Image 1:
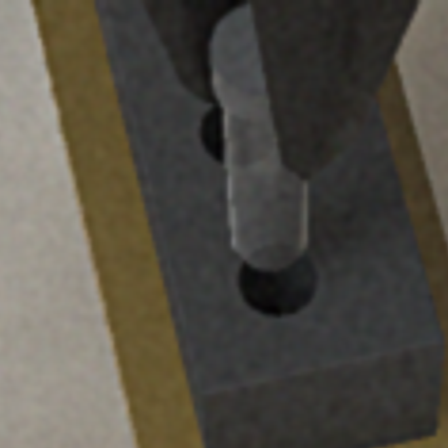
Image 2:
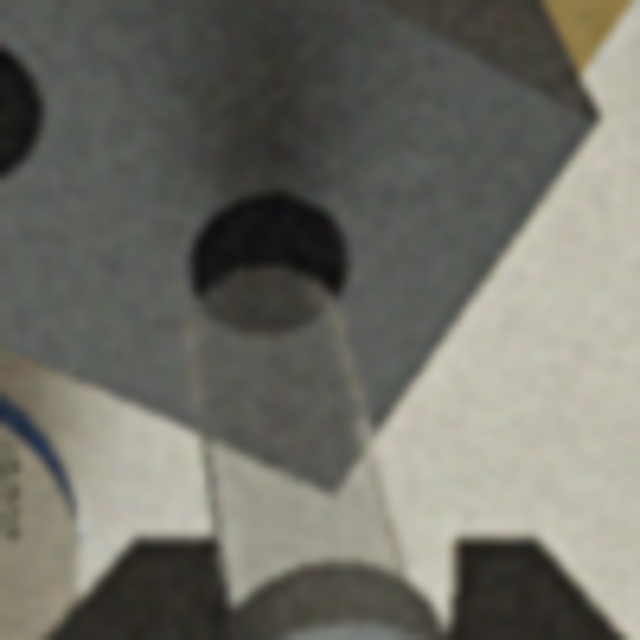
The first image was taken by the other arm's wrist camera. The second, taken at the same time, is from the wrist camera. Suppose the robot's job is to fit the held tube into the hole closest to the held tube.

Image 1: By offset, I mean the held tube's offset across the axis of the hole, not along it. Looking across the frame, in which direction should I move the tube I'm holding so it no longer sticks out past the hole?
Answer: To the right.
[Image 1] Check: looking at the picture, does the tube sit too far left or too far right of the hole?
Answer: Too far left
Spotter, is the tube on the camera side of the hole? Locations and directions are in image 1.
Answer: No
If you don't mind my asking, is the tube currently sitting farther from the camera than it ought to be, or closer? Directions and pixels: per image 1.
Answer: farther
